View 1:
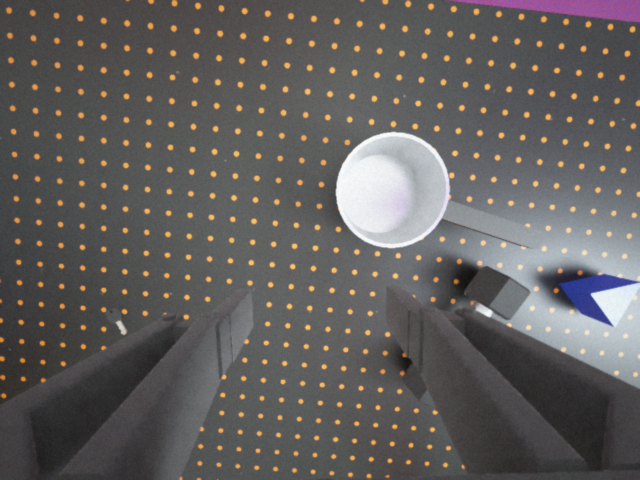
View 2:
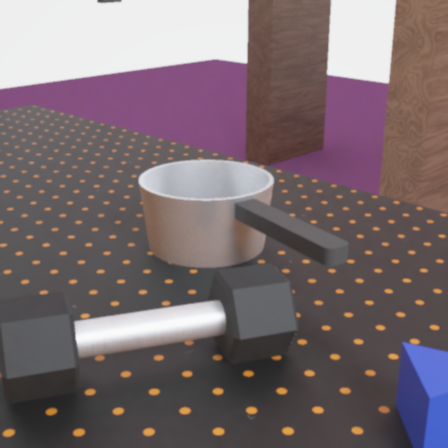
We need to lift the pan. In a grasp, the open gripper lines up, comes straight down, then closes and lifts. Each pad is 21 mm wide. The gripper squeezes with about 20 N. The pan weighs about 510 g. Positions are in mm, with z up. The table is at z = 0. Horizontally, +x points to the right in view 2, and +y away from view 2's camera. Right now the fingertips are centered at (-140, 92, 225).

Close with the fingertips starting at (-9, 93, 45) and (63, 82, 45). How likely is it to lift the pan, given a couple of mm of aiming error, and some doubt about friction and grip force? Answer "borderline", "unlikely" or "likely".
likely
